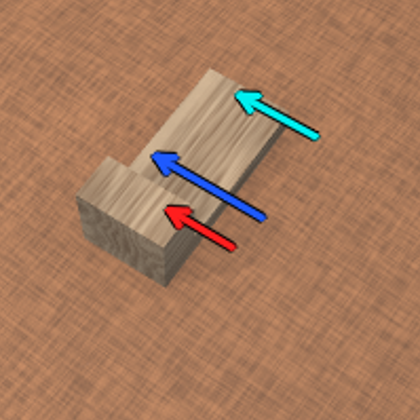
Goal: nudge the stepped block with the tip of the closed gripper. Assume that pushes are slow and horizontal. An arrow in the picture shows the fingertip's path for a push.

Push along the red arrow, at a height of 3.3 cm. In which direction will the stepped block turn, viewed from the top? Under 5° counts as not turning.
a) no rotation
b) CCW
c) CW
c
